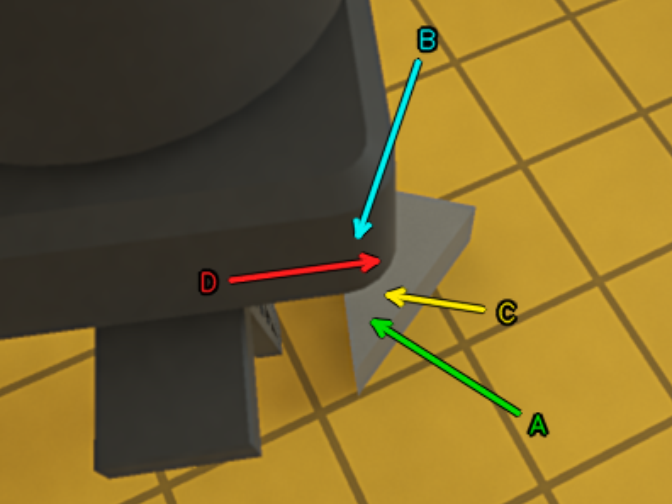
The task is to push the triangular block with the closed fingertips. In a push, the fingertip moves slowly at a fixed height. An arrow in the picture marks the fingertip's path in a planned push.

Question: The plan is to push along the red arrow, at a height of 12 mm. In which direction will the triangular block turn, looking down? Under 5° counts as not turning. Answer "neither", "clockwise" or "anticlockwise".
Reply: neither
